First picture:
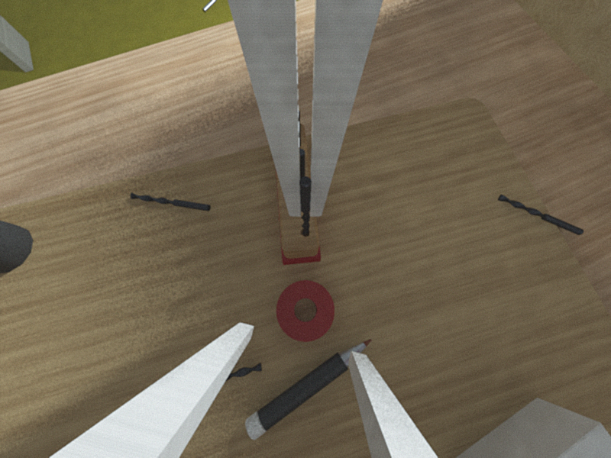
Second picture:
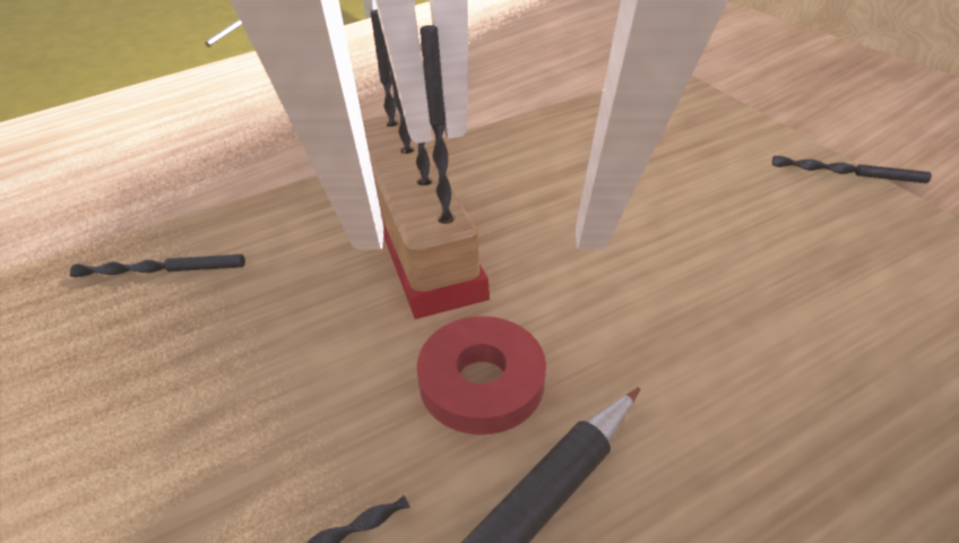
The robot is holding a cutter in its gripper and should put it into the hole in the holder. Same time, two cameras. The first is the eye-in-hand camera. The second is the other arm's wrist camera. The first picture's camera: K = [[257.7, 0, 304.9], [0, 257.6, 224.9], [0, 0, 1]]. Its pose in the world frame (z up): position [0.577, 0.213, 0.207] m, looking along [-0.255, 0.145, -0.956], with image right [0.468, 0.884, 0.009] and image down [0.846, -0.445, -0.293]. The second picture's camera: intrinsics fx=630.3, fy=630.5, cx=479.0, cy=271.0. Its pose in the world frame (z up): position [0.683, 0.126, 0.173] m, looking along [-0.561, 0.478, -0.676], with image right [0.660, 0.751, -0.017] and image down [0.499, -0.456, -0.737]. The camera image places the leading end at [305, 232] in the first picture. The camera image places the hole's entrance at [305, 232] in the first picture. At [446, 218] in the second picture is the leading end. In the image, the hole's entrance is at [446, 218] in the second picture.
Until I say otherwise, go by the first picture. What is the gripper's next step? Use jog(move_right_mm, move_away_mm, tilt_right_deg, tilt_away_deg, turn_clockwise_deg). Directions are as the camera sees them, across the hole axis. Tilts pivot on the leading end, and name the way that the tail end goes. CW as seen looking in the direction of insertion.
jog(0.0, -0.1, 0, 0, 0)
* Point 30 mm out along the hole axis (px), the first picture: [305, 215]
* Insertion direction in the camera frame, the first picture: [0.00, 0.37, 0.93]
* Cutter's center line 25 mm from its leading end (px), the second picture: [440, 157]
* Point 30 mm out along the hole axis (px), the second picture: [439, 144]
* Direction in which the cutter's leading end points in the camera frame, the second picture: [0.05, 0.79, 0.62]
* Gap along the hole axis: 0.2 mm
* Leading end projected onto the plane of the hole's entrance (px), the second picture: [446, 218]
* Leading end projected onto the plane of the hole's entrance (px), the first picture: [305, 232]
